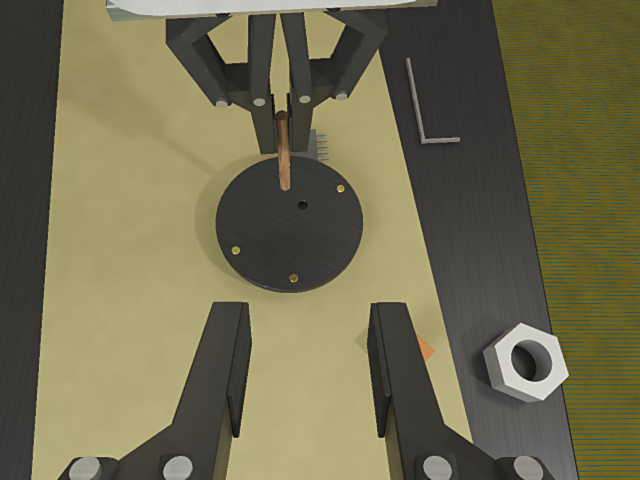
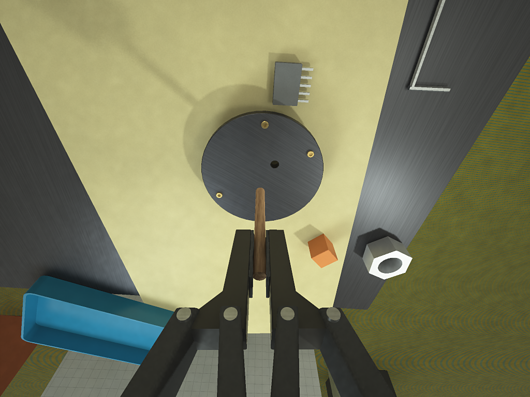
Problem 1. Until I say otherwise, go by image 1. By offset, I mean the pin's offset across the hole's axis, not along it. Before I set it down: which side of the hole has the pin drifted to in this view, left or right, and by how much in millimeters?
Left, 11 millimeters

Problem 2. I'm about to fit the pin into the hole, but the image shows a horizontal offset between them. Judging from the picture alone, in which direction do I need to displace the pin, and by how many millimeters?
Right, 11 mm.

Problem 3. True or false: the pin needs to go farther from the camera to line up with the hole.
True
